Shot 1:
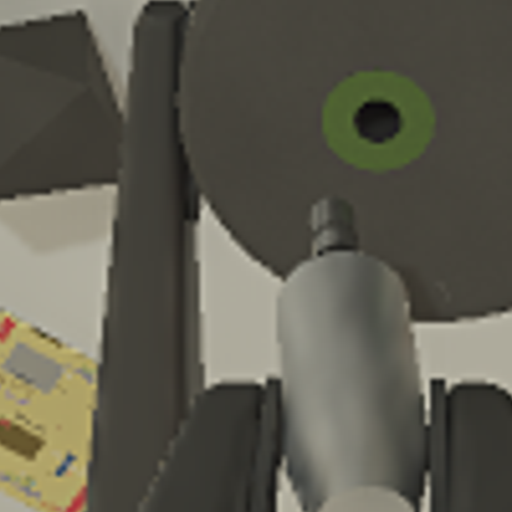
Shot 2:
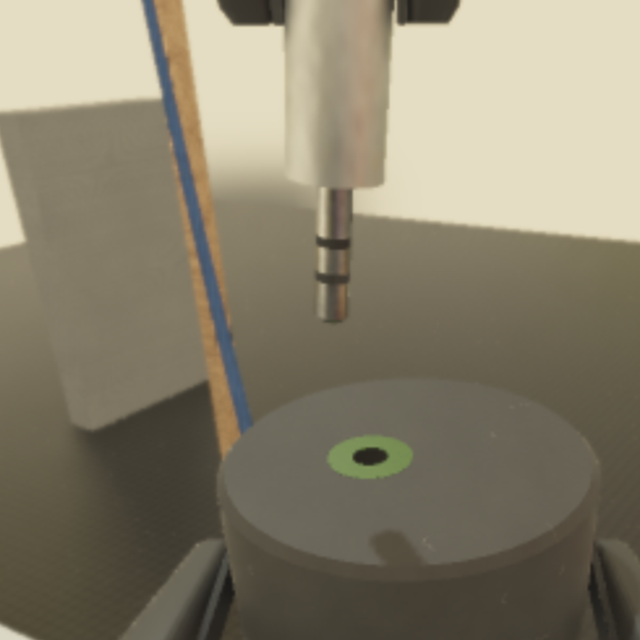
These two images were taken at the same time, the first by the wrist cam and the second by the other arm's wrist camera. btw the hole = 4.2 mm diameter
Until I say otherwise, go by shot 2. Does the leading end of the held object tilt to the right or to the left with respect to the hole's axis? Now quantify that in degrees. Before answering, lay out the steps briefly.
Leading end at (331, 319)
20 mm back along its center line: (336, 109)
If it were straight, that would be at (315, 109)
The difference has a component of 21.6 px to the right
At about 10.97 px/mm, that's 21.6 / 10.97 = 2.0 mm
Its tail end leans asin(2.0 / 20) = 6° that way, so its leading end points to the left
Answer: 6° left
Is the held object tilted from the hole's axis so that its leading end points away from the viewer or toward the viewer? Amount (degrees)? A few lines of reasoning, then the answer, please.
If it were straight, the held object would be seen about 69° from end-on
It's seen about 71° from end-on
Its tail end leans 71 - 69 = 2° away from the viewer, so its leading end points toward the viewer
Answer: 2° toward
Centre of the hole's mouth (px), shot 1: (378, 121)
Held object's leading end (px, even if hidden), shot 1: (332, 213)
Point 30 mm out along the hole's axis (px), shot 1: (368, 318)
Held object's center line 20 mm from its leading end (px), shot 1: (347, 354)
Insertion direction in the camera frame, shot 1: [0.01, -0.59, 0.81]
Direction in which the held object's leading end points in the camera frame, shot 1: [-0.09, -0.56, 0.83]
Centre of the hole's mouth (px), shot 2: (370, 456)
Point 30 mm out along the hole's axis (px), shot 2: (354, 184)
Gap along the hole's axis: 16.4 mm
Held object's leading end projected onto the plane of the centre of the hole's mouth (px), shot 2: (342, 454)
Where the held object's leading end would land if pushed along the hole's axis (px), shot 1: (340, 115)
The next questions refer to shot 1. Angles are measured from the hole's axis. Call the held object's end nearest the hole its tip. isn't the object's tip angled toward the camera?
no
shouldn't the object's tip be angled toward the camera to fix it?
yes
